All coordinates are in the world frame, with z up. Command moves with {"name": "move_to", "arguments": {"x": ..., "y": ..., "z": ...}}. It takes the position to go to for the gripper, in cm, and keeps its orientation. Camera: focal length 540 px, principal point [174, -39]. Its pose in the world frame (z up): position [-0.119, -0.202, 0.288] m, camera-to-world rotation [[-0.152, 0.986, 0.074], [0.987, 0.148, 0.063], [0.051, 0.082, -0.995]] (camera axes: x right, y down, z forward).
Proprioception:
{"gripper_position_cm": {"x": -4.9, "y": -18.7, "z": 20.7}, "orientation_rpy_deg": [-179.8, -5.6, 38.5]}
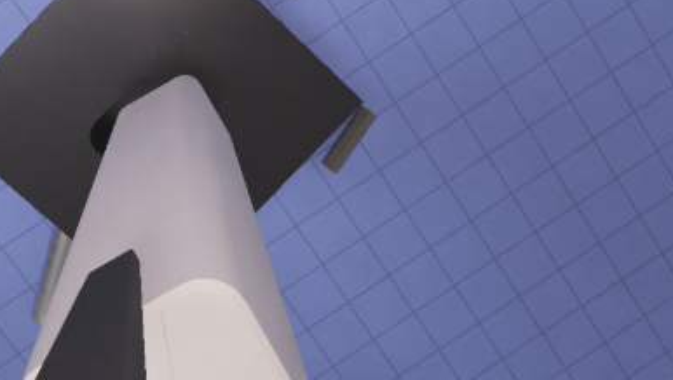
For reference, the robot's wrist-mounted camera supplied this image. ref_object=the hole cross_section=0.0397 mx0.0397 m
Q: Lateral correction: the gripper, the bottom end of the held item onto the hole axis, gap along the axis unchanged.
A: {"name": "move_to", "arguments": {"x": -3.8, "y": -19.5, "z": 20.7}}

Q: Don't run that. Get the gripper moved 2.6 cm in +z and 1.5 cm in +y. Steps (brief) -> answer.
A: Now at {"x": -4.9, "y": -18.7, "z": 20.7}
Move by {"x": 0.0, "y": 1.5, "z": 2.6}
x: -4.9 + 0.0 = -4.9
y: -18.7 + 1.5 = -17.2
z: 20.7 + 2.6 = 23.3
=> {"name": "move_to", "arguments": {"x": -4.9, "y": -17.2, "z": 23.3}}
